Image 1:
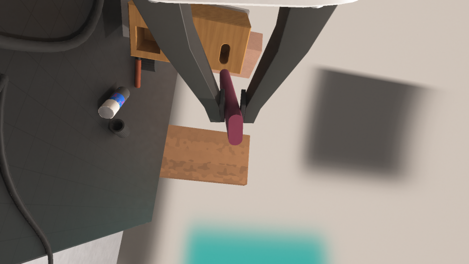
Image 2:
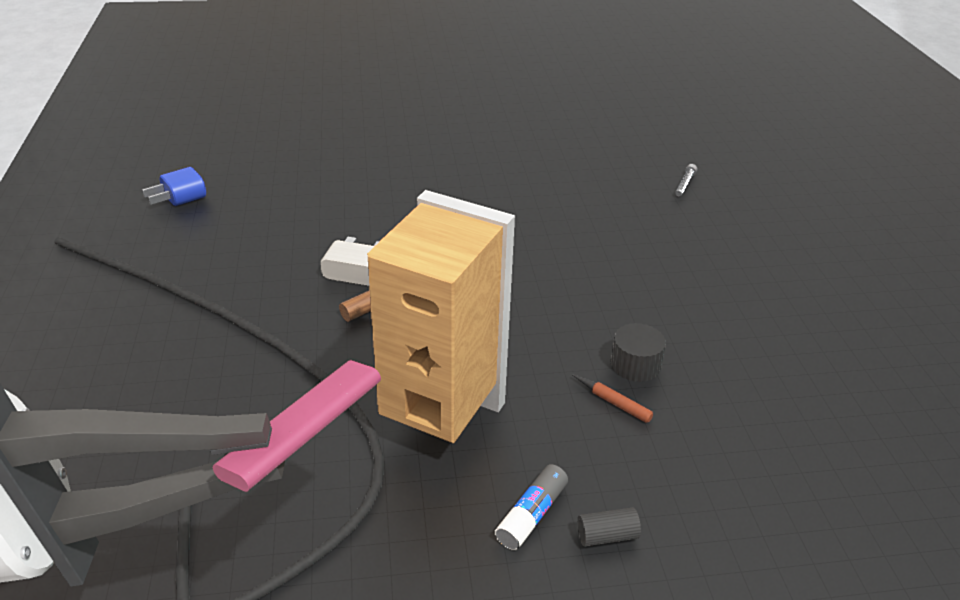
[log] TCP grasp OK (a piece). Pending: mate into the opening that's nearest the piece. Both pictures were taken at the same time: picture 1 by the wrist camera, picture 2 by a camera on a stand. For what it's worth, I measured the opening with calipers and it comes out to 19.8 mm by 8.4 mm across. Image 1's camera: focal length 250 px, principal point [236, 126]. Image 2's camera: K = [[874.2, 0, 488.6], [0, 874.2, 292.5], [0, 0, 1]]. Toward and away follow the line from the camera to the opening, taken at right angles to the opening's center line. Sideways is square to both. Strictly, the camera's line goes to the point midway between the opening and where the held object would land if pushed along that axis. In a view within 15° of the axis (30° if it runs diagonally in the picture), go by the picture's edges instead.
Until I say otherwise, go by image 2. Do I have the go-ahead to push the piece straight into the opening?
No. Swing the piece's rear end 8 degrees right, pivoting on its tip. Twist it 10 degrees clockwise, as seen from its rear end. Shift the piece 1 mm left and 1 mm to the far side. Then slide it straight in.

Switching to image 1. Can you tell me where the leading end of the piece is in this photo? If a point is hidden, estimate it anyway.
[224, 80]

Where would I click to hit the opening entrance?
[224, 54]

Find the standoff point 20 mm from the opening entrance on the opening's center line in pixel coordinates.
[224, 62]

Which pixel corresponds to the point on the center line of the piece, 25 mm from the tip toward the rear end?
[227, 93]

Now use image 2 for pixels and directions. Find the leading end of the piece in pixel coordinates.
[363, 371]

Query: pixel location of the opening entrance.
[420, 304]

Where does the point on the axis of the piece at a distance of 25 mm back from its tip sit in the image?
[324, 403]

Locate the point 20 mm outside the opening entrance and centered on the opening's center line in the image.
[398, 328]

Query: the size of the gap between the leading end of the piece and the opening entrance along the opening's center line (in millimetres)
52 mm

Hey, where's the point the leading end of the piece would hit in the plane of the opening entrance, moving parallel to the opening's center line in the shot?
[423, 305]

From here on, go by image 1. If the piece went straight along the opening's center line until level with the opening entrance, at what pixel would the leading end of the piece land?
[224, 55]
